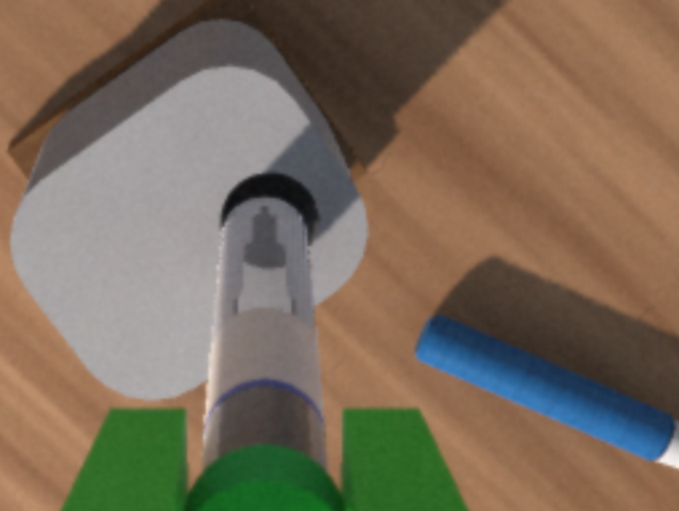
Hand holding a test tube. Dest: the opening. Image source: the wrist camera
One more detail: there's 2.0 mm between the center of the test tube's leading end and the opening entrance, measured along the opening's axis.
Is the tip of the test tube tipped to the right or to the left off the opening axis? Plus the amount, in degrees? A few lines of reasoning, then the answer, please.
Tip at (264, 237)
50 mm back along its center line: (264, 364)
If it were straight, that would be at (285, 347)
The difference has a component of 20.5 px to the left
At about 9.5 px/mm, that's 20.5 / 9.5 = 2.2 mm
Its rear end leans asin(2.2 / 50) = 3° that way, so its tip points to the right
Answer: Right, 3°
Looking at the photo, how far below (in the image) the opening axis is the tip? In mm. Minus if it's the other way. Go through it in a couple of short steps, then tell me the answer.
Tip at (264, 237), opening at (269, 220)
Gap along the axis ≈ 2.0 mm
Pushed straight in, it lands at (264, 234)
Its miss has a component of 13.4 px toward the bottom of the picture
Scale that way ≈ 7.41 px/mm
Offset = 13.4 / 7.41 = 1.8 mm
Answer: 1.8
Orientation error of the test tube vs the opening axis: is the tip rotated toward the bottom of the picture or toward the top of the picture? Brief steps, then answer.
Tip at (264, 237)
50 mm back along its center line: (264, 364)
If it were straight, that would be at (285, 347)
The difference has a component of 16.7 px toward the bottom of the picture
At about 9.11 px/mm, that's 16.7 / 9.11 = 1.8 mm
Its rear end leans asin(1.8 / 50) = 2° that way, so its tip points toward the top of the picture
Answer: Up
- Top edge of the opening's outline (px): (269, 172)
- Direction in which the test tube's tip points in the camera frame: [0.00, -0.29, 0.96]
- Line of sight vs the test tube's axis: 15°
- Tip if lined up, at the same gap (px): (270, 224)
